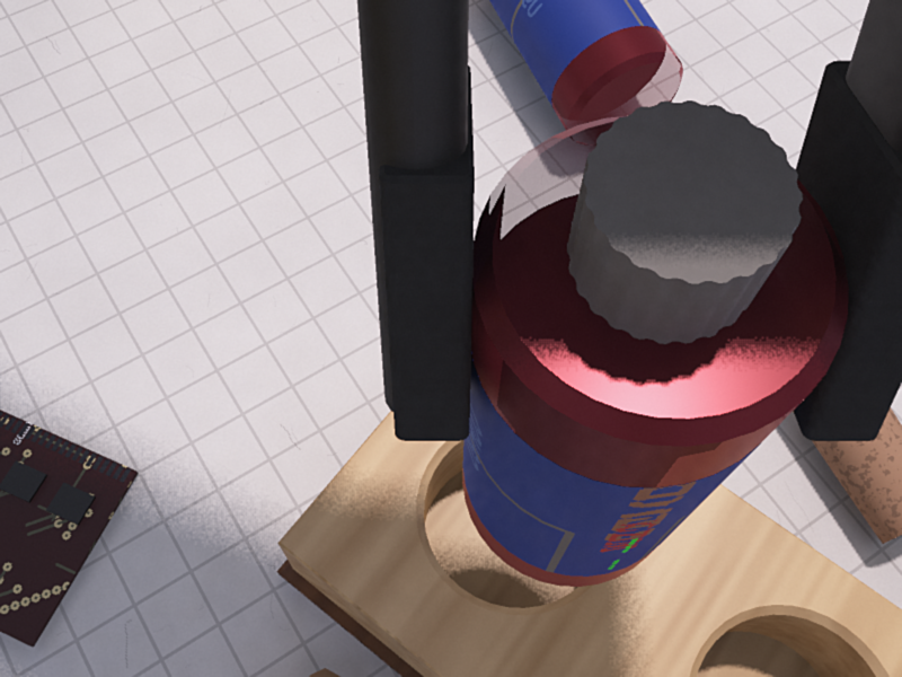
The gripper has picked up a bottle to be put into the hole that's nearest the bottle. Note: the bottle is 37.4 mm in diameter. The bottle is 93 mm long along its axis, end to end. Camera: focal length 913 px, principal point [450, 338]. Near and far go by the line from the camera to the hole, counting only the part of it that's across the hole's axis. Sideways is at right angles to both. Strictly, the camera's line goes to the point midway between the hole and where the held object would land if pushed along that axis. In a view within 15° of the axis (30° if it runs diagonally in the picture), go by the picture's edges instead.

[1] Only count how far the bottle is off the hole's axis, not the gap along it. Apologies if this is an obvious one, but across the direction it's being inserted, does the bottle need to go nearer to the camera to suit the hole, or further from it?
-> further
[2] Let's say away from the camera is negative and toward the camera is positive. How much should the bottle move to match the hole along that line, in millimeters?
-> -2.1 mm
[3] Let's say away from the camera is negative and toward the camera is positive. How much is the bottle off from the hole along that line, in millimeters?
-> +2.1 mm
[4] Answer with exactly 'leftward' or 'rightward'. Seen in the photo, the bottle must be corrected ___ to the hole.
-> leftward
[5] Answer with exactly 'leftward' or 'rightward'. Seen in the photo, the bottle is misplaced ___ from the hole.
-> rightward
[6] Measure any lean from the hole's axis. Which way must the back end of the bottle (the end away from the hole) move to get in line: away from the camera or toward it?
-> Away from the camera
